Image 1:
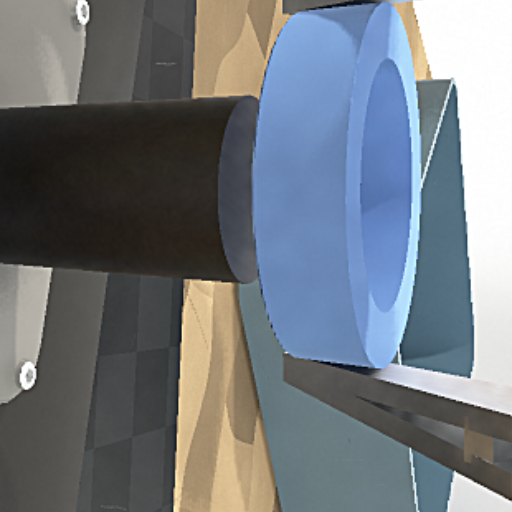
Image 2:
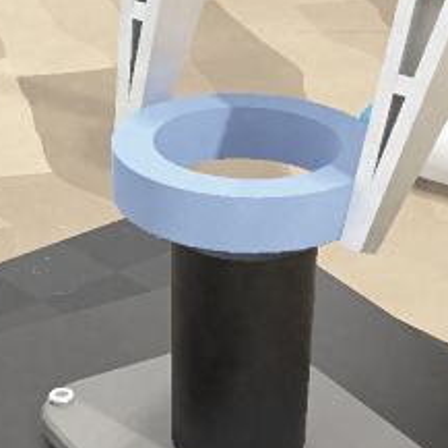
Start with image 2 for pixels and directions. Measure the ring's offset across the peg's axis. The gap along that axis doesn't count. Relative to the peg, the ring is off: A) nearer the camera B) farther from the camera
A
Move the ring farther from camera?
Yes
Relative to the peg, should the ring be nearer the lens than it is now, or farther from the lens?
Farther
